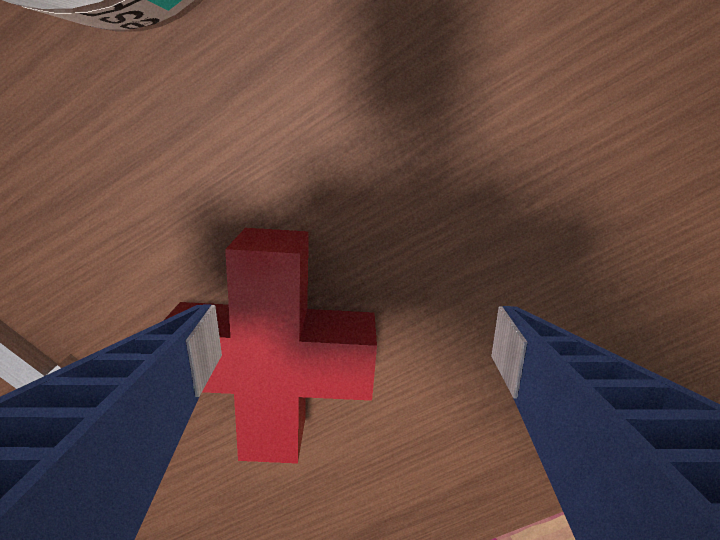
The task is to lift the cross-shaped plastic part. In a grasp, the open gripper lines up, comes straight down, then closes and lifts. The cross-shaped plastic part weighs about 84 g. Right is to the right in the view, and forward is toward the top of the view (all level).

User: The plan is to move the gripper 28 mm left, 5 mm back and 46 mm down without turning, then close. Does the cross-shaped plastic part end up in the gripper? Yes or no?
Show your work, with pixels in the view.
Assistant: Open fingertips: (185, 281) and (383, 282)
Their height above the table: 9 mm
Way in: clear.
The fingers overlap it by 16 mm from their tips.
Width at the pads: 25 mm
Once gripped, the pads press on it head-on.
Weight: about 84 g
Center of mass: (272, 349), 28 mm horizontally from the middle of where it's gripped
The pads can hold that.
Answer: Yes
